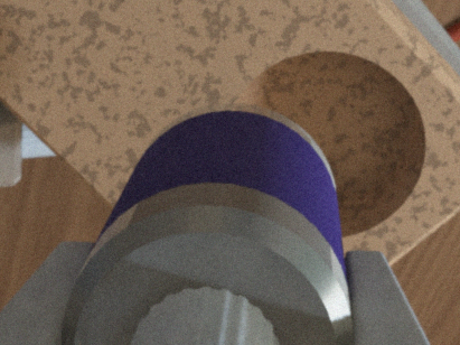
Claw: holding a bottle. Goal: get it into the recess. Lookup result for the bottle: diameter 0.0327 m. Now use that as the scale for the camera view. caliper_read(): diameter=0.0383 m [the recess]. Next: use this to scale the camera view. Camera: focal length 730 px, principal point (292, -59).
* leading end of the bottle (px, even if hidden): (234, 197)
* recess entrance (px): (325, 147)
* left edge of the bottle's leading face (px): (145, 194)
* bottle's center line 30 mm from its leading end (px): (214, 310)
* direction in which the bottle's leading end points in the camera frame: [0.00, -0.11, 0.99]
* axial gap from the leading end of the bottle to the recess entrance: 21 mm
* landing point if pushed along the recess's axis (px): (243, 139)
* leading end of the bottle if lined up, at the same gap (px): (331, 206)

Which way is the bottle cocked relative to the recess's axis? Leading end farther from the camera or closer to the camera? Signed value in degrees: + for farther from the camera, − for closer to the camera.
4

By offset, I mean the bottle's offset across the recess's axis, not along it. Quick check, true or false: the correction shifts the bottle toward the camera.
False

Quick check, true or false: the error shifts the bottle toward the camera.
True

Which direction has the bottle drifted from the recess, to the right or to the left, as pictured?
It has drifted to the left.
